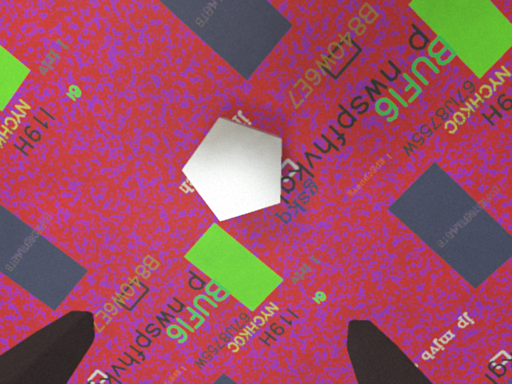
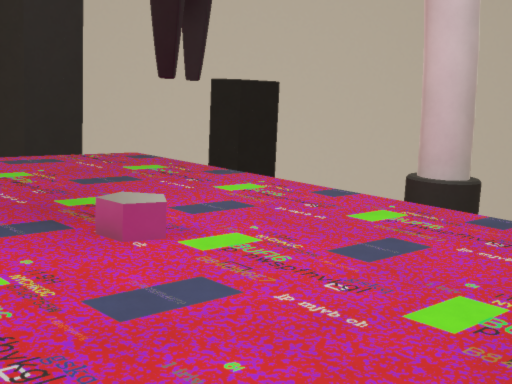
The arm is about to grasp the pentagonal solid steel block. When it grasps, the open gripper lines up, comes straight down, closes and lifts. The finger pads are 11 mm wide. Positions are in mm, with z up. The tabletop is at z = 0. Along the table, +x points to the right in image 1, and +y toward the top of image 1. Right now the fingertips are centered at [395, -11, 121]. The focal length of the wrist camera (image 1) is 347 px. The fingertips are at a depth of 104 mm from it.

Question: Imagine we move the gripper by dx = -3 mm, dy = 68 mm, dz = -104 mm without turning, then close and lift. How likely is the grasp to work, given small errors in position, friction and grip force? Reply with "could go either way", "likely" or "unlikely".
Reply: unlikely
